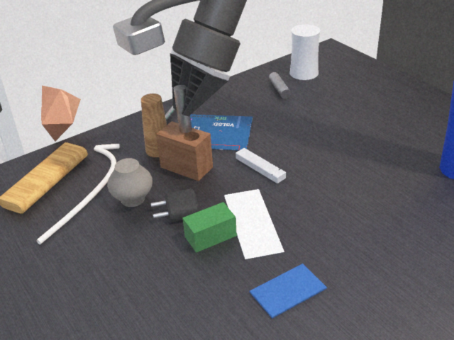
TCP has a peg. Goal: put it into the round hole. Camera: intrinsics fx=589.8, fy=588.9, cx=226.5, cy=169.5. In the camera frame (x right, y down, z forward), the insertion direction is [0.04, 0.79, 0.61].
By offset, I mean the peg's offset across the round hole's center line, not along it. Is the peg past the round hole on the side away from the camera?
Yes
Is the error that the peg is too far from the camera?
Yes
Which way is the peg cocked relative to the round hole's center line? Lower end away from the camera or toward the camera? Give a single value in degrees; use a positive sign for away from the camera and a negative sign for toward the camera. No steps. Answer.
-6
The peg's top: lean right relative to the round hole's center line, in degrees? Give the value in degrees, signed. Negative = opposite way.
-2
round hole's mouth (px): (191, 136)
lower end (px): (185, 129)
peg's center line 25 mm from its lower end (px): (183, 110)
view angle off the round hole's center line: 56°
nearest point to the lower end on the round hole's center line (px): (191, 135)
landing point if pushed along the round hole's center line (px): (186, 131)
